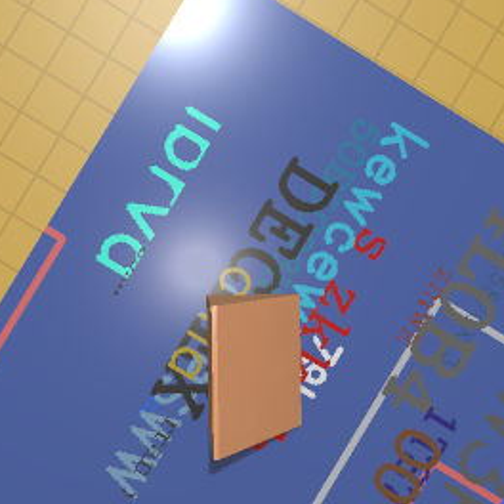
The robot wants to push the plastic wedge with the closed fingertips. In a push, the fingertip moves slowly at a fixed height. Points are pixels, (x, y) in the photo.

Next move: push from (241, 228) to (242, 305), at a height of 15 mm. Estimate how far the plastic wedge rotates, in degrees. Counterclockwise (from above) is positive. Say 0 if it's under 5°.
0
